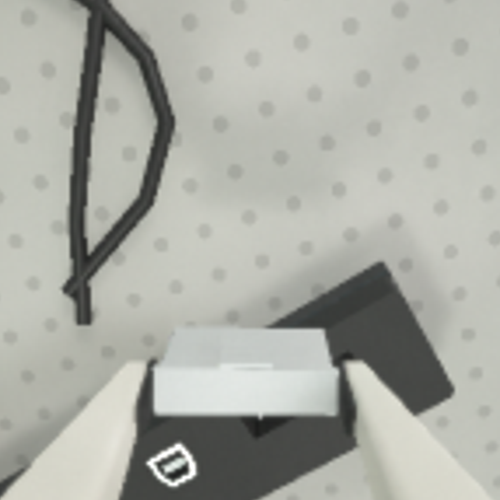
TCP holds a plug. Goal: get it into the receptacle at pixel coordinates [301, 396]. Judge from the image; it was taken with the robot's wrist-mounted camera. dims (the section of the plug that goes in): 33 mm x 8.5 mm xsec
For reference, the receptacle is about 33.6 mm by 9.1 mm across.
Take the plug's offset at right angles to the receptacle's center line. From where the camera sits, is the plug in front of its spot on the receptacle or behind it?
in front
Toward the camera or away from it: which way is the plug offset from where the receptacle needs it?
Toward
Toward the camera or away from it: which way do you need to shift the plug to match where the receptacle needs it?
Away
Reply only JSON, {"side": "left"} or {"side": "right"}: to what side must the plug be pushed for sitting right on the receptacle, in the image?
{"side": "right"}
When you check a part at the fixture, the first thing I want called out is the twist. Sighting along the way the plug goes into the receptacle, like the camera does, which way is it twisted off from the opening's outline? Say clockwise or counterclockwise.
clockwise
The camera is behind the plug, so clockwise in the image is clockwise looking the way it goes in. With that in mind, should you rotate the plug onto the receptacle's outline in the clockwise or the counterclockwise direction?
Rotate it in the counterclockwise direction.
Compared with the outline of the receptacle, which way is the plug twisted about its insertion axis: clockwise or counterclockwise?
It's twisted clockwise.
